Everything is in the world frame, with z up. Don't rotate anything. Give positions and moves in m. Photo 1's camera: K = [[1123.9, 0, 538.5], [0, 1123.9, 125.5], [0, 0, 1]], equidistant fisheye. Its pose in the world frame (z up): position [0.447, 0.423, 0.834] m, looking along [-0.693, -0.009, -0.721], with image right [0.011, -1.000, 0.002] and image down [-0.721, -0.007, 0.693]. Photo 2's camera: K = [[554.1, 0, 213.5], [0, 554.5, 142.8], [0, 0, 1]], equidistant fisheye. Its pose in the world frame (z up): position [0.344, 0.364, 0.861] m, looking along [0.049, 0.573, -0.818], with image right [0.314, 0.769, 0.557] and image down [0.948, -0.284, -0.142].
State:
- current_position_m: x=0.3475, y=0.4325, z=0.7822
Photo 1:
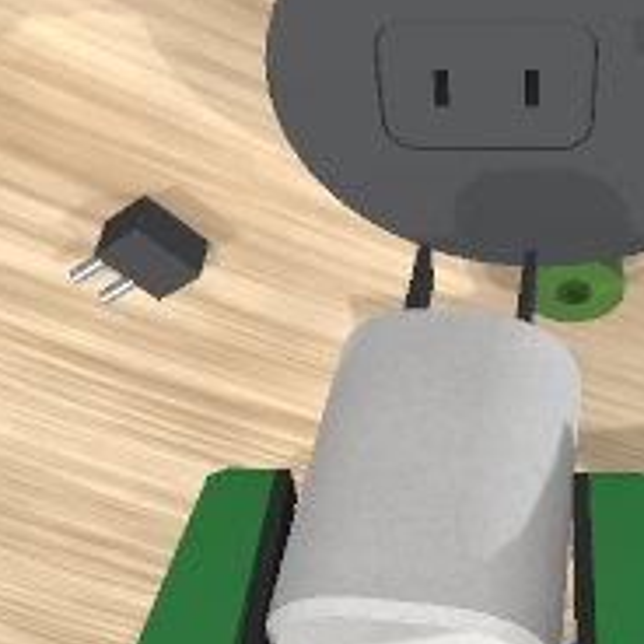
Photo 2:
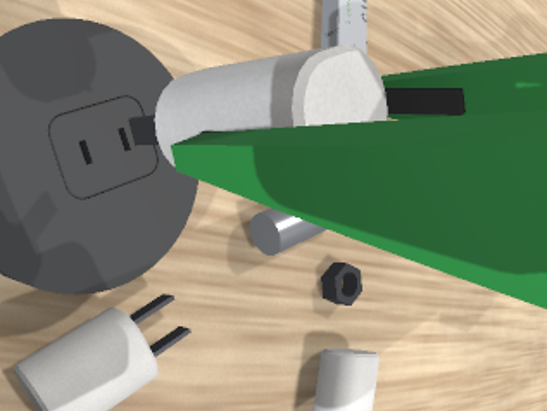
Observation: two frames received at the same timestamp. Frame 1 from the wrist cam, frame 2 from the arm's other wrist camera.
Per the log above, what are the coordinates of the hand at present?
x=0.3475, y=0.4325, z=0.7822
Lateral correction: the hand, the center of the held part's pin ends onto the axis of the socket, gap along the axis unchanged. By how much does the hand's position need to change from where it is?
x=0.0009, y=0.0000, z=0.0000
